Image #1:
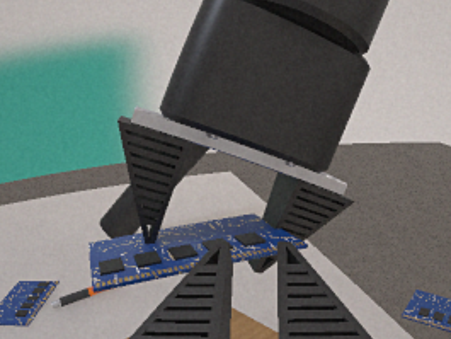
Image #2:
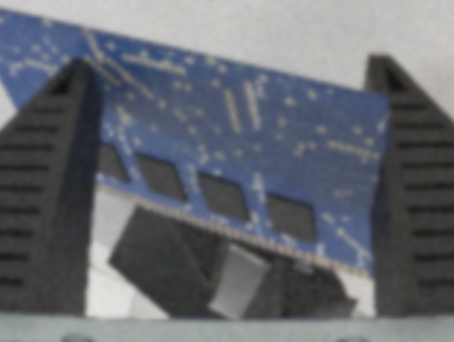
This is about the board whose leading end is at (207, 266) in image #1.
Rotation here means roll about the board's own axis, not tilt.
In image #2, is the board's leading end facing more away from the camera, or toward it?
away

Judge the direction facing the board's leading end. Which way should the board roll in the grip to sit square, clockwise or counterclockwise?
clockwise

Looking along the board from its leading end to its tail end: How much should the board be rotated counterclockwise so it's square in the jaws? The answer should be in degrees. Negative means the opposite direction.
-24

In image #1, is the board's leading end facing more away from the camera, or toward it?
toward
